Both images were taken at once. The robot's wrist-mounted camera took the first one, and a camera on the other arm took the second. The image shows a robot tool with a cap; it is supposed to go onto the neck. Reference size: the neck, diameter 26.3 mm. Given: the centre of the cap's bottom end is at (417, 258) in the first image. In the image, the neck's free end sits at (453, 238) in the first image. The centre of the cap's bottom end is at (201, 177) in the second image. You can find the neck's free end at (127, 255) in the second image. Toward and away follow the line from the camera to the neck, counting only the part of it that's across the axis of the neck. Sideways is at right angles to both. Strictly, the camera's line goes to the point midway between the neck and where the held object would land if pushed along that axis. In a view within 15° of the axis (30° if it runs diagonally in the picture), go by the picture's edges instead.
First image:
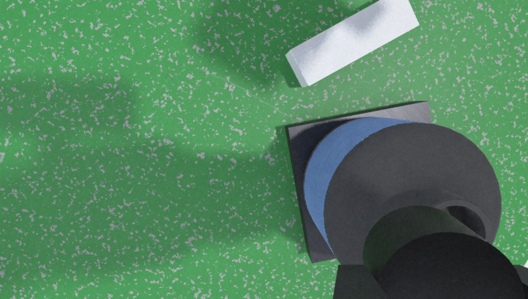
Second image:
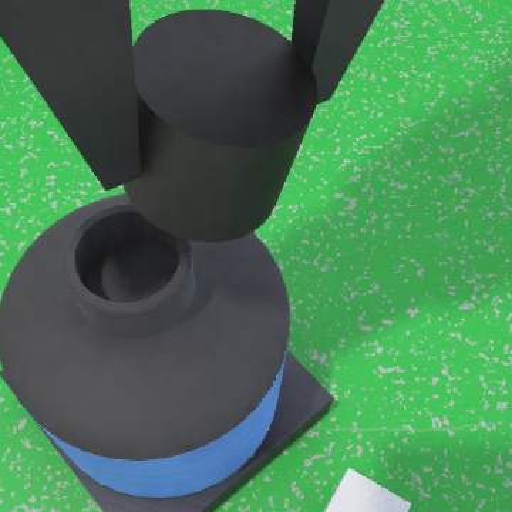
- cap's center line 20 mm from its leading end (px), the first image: (440, 290)
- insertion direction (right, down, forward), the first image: [-0.07, -0.13, 0.99]
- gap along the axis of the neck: 0.013 m
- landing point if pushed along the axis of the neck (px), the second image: (203, 216)
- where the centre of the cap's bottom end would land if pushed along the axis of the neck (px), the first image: (398, 240)
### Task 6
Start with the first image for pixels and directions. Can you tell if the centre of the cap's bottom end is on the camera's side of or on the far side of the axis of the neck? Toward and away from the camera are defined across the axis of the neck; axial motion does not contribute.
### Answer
camera's side
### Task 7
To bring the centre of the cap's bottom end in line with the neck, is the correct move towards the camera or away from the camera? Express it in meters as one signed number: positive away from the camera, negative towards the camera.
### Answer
0.014
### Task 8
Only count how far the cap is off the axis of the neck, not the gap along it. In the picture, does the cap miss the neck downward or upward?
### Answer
It misses downward in the picture.
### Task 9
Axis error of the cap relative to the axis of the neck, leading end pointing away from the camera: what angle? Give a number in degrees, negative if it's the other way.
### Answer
11
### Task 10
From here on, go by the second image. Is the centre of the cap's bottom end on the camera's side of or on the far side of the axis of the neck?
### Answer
far side
